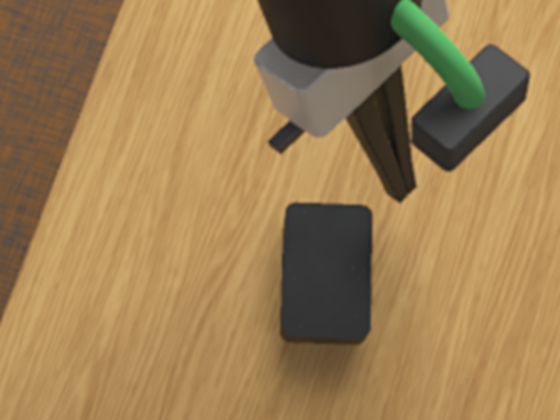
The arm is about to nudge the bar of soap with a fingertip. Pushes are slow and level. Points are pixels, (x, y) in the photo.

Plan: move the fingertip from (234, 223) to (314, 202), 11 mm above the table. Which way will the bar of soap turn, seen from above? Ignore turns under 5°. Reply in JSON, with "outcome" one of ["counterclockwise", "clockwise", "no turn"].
{"outcome": "clockwise"}
